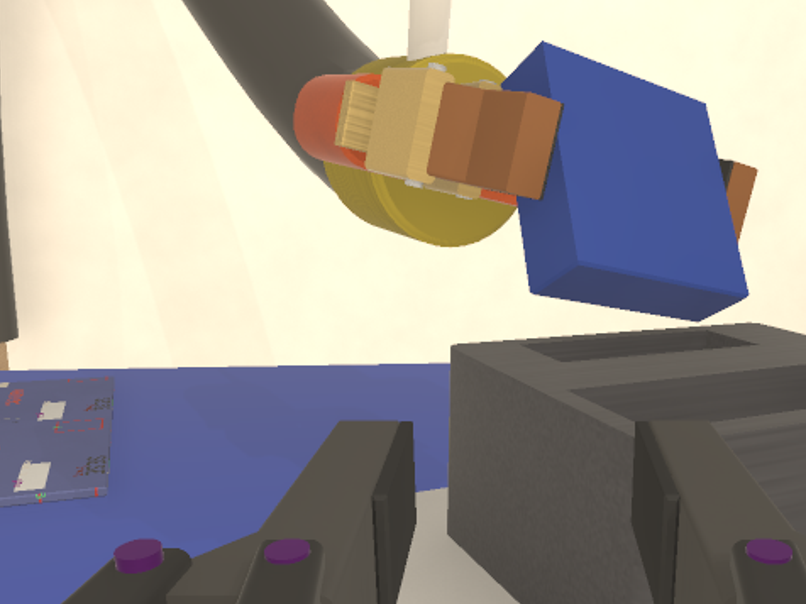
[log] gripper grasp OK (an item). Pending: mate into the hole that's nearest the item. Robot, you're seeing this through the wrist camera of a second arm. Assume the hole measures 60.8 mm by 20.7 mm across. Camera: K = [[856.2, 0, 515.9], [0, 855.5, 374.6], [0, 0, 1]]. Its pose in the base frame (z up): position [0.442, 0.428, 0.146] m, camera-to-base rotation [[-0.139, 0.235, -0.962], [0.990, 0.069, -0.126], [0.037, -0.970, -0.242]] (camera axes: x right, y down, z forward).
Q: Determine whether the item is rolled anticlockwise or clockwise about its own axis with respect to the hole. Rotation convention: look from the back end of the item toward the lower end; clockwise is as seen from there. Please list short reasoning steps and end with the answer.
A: Across its lower end, its midline runs from [622, 309] to [668, 282]
Matched to the hole, that would run from [626, 310] to [665, 282]
So it's rolled about 8° anticlockwise
Final answer: anticlockwise
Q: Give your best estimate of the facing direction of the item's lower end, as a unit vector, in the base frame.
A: [0.50, 0.23, -0.84]
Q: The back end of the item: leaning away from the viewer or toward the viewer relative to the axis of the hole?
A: away
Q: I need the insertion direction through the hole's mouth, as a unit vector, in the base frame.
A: [0.00, 0.00, -1.00]
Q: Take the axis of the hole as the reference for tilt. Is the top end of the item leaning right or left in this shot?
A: Left.
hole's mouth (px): [642, 344]
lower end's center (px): [644, 296]
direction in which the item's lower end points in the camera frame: [0.12, 0.94, -0.31]
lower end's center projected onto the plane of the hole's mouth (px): [641, 344]
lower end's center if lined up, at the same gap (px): [645, 296]
